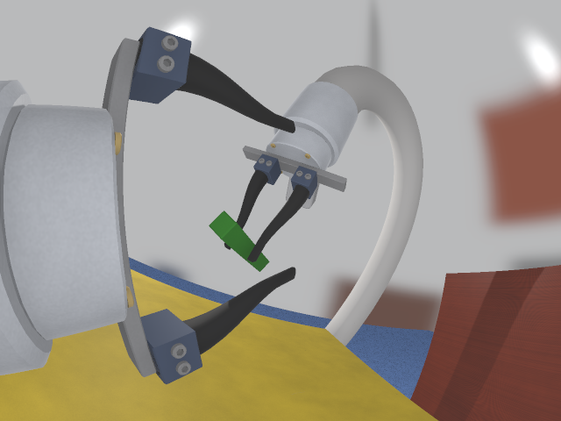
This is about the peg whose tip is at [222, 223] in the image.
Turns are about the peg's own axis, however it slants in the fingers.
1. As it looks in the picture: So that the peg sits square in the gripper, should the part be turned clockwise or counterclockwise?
Counterclockwise
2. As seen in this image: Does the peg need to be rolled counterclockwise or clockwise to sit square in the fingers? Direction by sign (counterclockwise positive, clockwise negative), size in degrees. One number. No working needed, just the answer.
+15
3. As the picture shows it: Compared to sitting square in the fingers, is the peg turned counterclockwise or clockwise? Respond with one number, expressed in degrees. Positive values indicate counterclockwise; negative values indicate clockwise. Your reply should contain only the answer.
-15
